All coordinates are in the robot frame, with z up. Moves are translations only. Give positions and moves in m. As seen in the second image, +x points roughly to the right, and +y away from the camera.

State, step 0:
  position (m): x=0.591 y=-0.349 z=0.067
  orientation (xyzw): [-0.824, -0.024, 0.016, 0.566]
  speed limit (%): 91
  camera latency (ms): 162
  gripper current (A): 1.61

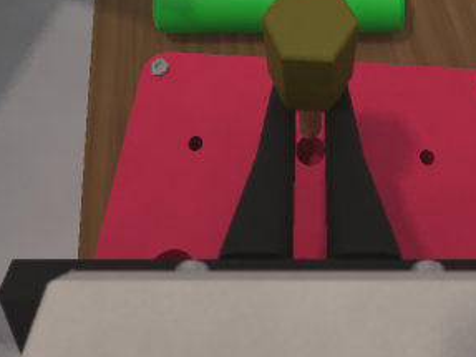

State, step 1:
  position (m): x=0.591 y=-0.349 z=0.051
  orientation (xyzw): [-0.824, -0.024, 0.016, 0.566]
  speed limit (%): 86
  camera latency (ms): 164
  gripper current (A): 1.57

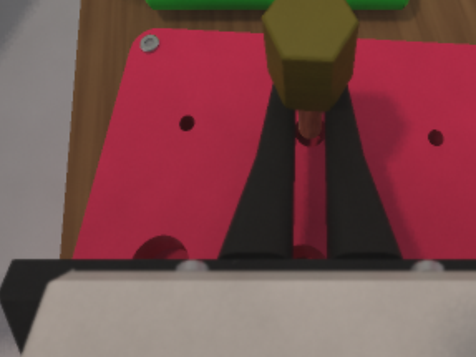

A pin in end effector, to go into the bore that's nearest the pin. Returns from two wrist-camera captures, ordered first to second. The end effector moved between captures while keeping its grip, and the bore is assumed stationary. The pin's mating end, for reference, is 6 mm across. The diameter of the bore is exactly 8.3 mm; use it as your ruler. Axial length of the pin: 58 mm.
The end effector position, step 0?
x=0.591 y=-0.349 z=0.067

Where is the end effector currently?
x=0.591 y=-0.349 z=0.051
